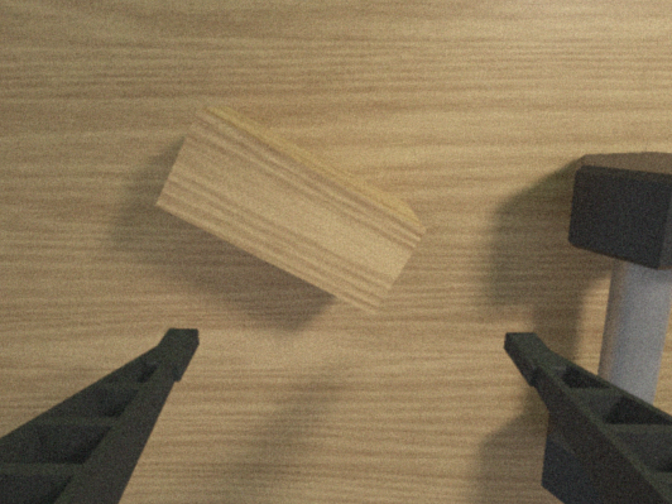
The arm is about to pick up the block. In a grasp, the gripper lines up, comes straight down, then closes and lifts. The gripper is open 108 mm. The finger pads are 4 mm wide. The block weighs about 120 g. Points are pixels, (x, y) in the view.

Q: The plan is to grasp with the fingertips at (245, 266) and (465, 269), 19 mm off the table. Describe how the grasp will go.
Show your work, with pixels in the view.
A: Way in: clear.
The fingers overlap it by 27 mm from their tips.
They meet a corner or a slope.
That's too steep for friction to hold.
Answer: It slips out as the fingers close.
